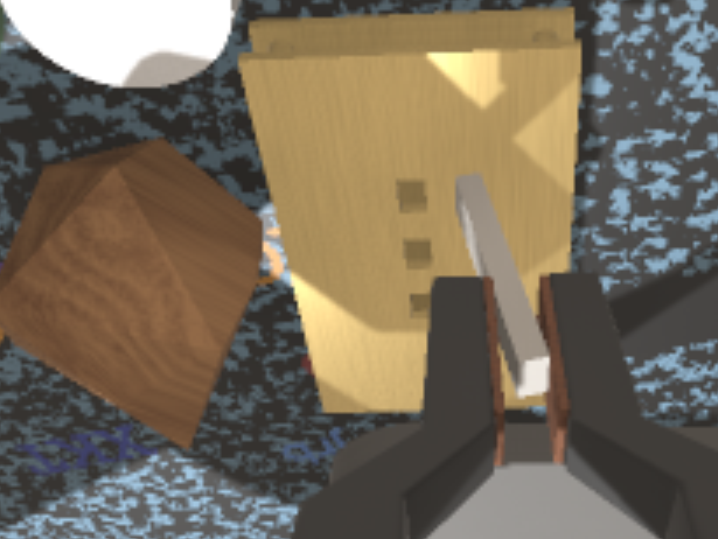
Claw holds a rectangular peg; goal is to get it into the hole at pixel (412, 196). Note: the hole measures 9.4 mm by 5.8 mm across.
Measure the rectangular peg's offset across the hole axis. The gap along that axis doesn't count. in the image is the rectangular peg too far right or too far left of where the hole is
too far right
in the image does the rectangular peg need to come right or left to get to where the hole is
left
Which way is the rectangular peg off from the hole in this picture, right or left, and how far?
Right, 10.9 mm
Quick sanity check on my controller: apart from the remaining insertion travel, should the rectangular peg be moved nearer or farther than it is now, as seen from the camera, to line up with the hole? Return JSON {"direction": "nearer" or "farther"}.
{"direction": "farther"}
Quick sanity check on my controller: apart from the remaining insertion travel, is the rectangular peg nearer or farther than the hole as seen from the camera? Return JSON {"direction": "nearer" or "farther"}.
{"direction": "nearer"}
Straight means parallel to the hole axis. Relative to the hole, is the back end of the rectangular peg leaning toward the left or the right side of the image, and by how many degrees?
Toward the right side, 12 degrees
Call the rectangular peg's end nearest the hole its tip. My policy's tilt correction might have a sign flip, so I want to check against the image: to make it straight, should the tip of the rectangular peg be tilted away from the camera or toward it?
The tip should be tilted toward the camera.
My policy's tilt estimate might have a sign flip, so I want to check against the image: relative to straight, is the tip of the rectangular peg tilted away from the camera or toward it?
The tip is tilted away from the camera.
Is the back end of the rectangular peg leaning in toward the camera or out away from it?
toward
